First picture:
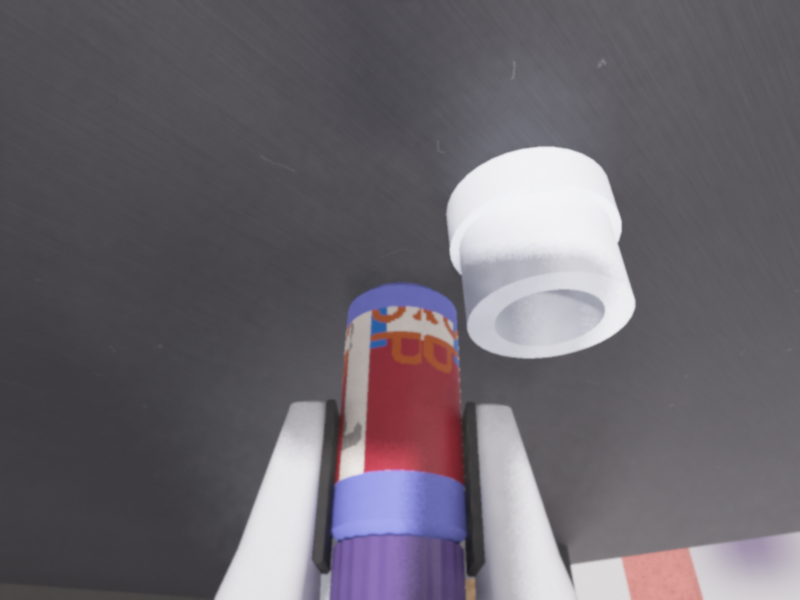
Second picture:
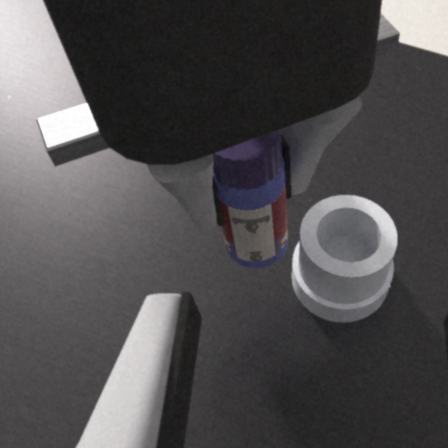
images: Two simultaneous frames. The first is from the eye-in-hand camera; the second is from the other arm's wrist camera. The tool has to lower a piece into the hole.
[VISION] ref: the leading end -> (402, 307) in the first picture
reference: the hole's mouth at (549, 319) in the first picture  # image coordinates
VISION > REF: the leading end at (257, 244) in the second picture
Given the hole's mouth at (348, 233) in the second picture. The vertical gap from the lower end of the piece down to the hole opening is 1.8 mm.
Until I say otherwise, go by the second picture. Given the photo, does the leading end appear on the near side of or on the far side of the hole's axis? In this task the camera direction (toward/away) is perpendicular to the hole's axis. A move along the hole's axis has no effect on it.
Near side
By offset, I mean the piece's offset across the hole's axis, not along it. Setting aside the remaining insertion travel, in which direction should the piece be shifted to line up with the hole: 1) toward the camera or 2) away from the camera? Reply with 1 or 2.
2
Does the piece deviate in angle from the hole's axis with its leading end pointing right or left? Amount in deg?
Right, 3°
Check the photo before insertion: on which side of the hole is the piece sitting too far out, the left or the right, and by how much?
The left, 30.5 mm
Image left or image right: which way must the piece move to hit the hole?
Image right
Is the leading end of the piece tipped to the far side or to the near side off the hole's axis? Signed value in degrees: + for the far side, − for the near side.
+1
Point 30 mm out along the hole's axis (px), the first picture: (578, 464)
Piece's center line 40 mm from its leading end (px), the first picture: (398, 529)
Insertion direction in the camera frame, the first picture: [-0.03, -0.83, 0.55]
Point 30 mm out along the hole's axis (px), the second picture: (359, 179)
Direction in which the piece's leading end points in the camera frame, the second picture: [-0.02, 0.59, 0.80]
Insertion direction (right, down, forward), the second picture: [-0.07, 0.60, 0.79]
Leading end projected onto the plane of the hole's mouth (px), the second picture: (257, 246)
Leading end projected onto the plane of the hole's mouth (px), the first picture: (402, 299)
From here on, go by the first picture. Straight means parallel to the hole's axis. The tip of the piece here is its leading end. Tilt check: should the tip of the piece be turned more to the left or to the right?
left
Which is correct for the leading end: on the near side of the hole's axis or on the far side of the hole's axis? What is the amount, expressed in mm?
Near side, 14.1 mm
